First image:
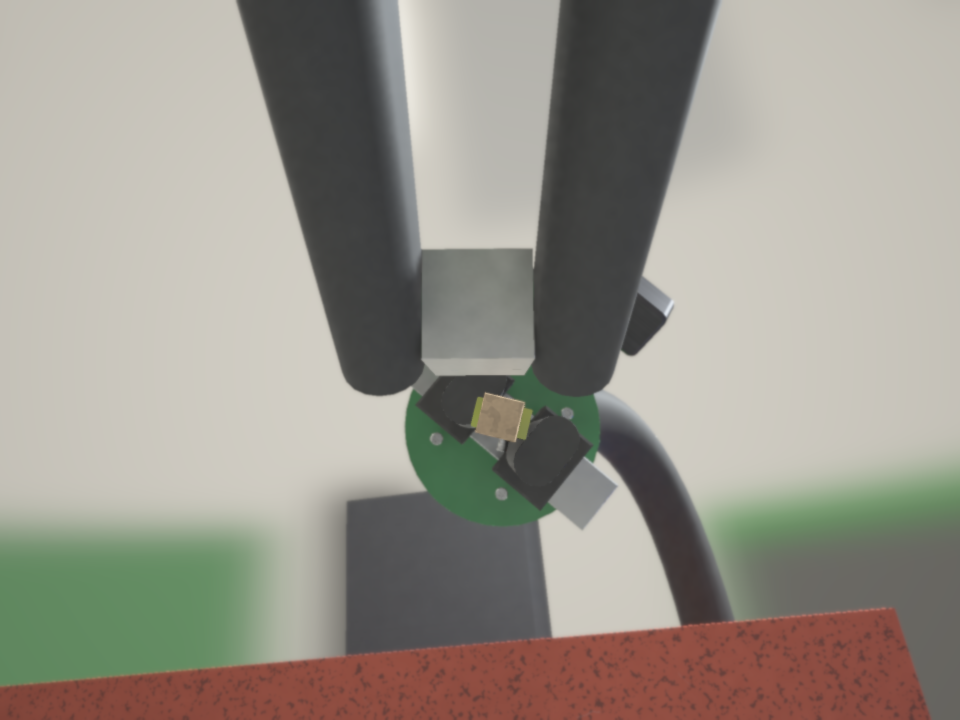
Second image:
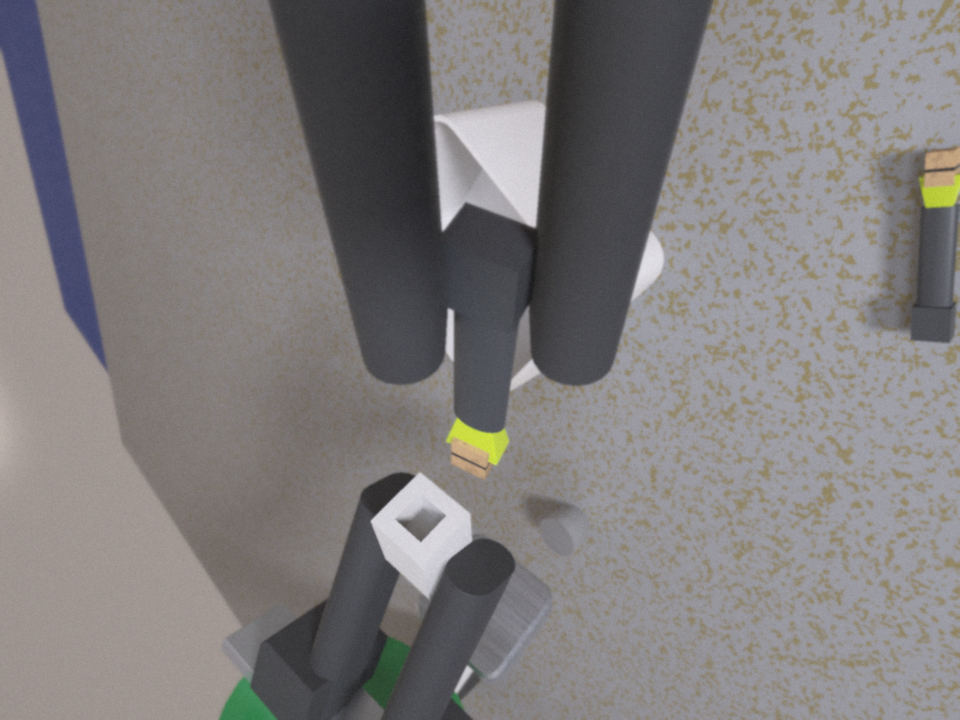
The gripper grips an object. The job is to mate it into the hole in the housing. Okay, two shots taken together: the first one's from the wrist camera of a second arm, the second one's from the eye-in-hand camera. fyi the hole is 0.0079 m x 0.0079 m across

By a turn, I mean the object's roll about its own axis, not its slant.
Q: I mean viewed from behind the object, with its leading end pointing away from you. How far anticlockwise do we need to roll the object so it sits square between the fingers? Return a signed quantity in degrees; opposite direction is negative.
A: +26.0
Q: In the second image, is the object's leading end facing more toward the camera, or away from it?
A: Away
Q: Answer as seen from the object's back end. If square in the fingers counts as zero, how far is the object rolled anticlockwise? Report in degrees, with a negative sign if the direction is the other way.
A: -26.0
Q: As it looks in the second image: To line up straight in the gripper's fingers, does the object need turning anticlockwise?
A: Yes
